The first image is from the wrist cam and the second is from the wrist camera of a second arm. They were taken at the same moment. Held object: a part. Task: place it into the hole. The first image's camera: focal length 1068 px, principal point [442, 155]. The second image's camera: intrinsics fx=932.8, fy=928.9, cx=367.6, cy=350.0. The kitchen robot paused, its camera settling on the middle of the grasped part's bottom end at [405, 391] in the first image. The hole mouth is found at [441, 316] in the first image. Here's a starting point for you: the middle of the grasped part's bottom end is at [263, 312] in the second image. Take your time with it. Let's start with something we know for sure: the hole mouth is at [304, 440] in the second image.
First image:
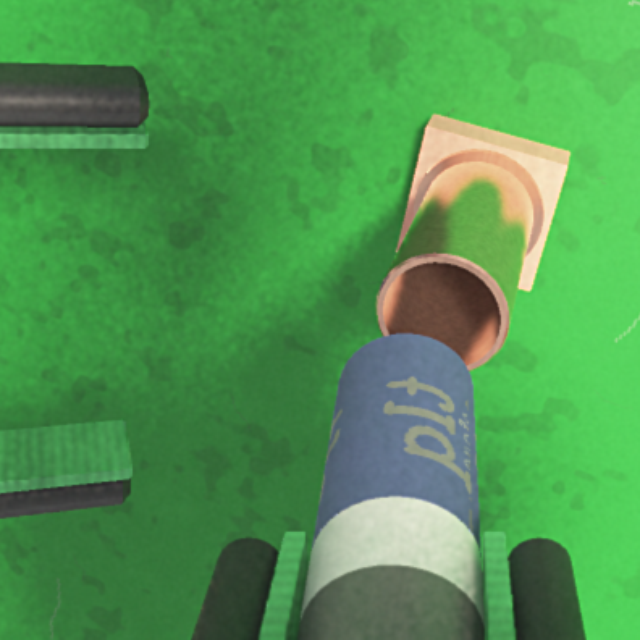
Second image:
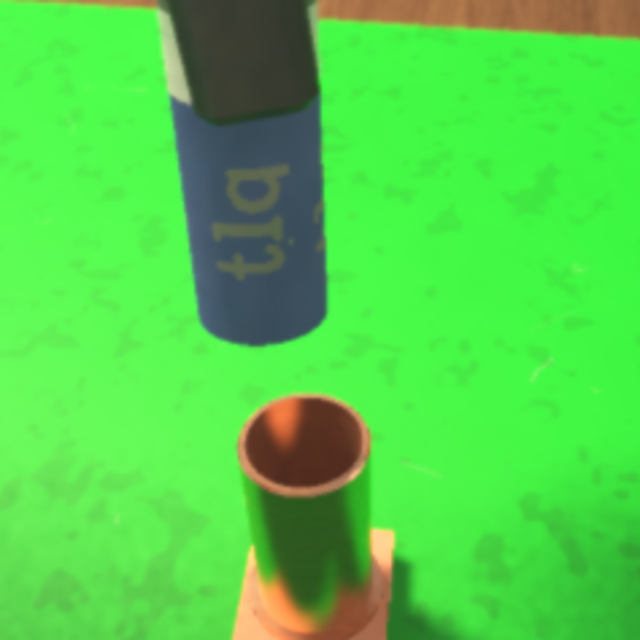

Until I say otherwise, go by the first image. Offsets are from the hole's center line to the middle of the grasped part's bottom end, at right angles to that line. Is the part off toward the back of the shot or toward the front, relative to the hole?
Toward the front
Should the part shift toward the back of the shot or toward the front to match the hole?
Toward the back
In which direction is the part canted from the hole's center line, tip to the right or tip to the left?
Left
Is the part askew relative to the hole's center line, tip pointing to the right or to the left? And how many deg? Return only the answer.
10° left
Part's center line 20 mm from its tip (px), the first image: [400, 487]
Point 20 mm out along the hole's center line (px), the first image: [417, 382]
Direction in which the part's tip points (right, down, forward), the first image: [0.00, -0.36, 0.93]
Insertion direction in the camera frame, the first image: [0.17, -0.34, 0.93]
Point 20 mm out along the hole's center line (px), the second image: [296, 353]
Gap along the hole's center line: 28.8 mm
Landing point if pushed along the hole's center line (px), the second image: [278, 443]
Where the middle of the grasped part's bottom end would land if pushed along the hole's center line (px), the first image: [442, 293]
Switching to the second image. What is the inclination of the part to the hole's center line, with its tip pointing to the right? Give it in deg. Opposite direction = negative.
-1
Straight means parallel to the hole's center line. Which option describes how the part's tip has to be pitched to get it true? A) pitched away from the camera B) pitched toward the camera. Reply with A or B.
A
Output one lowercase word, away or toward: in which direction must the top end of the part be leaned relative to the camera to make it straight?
toward
